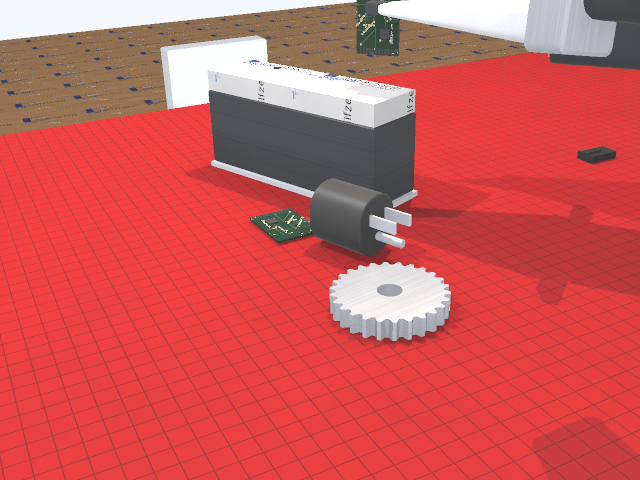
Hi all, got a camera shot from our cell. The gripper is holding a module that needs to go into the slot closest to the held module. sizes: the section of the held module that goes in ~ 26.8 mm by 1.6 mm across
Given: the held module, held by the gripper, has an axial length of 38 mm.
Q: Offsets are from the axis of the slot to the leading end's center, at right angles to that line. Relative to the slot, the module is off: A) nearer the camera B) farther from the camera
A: B
